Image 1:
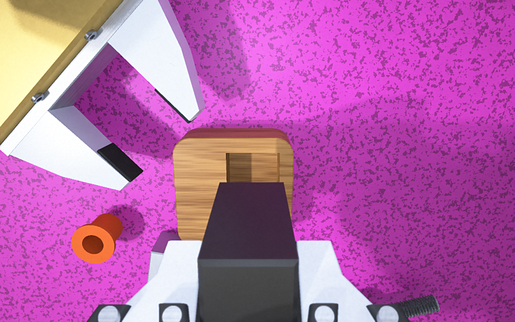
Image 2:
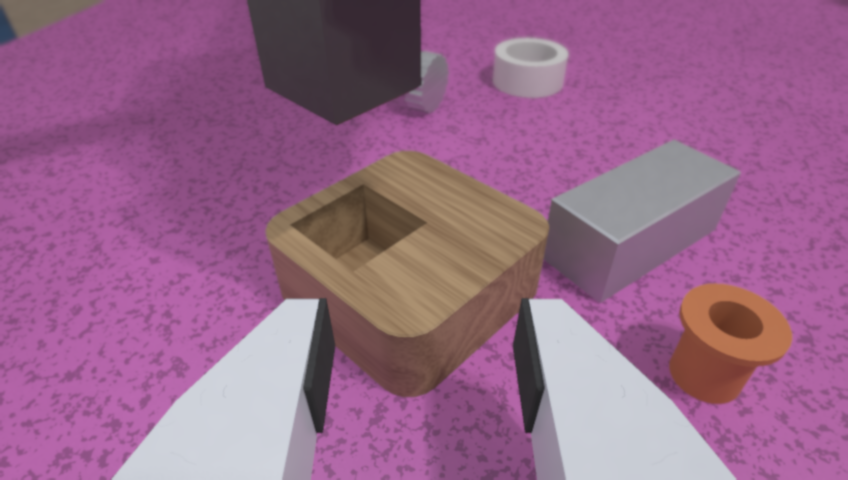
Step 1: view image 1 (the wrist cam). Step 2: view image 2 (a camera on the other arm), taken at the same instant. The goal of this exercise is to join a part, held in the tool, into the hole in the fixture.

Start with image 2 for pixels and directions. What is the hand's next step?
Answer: It's lined up and straight, so guide it straight in.
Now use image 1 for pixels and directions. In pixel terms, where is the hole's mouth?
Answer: [252, 178]
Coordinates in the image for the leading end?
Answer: [251, 210]
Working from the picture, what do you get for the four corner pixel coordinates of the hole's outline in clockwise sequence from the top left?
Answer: [225, 152], [279, 152], [278, 202], [227, 202]
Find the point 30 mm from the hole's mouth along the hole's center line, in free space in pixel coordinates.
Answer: [252, 203]
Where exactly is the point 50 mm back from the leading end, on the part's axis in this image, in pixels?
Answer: [248, 294]
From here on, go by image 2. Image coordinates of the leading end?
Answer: [344, 91]
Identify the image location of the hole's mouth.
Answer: [358, 223]
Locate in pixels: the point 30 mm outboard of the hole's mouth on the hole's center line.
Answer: [347, 118]
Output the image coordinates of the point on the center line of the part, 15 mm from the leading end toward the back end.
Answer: [336, 19]
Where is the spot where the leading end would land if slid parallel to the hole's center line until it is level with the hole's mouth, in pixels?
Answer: [358, 223]
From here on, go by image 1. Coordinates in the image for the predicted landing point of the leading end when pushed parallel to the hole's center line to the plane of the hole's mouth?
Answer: [252, 178]
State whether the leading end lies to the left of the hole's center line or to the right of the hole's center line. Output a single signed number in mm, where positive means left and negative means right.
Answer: 0
